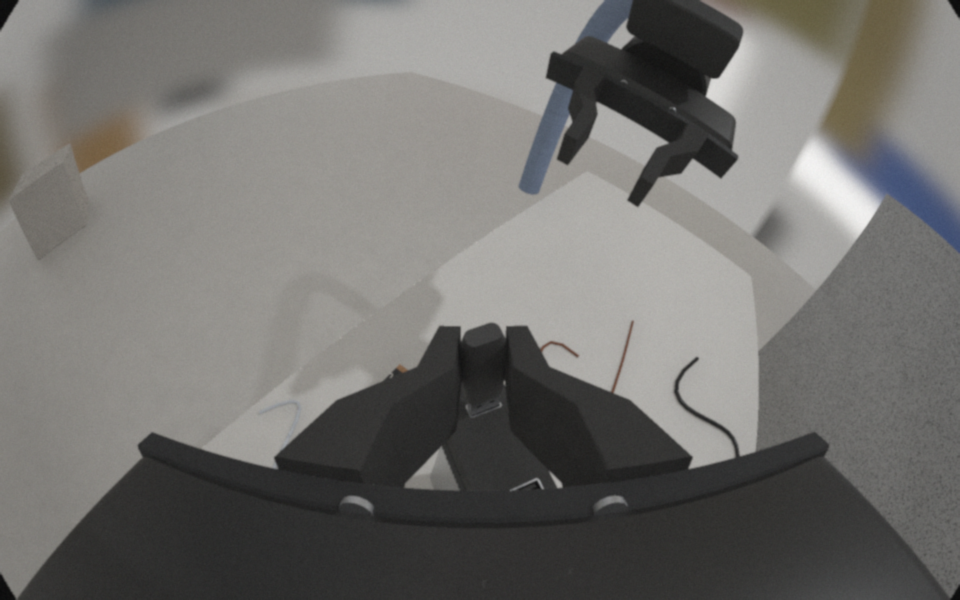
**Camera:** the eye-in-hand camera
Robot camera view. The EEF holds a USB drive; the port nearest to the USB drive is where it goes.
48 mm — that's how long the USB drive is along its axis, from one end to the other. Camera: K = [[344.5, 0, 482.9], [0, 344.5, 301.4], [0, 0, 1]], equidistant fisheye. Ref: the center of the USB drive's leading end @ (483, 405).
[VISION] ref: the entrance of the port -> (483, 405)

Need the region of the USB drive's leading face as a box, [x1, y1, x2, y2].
[467, 395, 499, 415]
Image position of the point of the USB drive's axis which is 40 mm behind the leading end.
(483, 349)
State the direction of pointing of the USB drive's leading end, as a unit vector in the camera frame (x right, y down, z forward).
[0.00, 0.66, 0.75]
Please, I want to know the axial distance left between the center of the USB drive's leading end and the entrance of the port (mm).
0.4 mm
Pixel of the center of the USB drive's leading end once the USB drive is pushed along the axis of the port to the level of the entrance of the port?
(483, 405)
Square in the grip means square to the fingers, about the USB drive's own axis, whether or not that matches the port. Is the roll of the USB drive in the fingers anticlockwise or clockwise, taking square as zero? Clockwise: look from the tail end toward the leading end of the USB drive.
Anticlockwise
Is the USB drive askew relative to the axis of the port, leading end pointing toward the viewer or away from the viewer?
Toward
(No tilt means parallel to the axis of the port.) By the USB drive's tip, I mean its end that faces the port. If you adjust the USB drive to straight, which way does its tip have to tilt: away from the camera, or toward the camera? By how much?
Away from the camera, 1.8 degrees
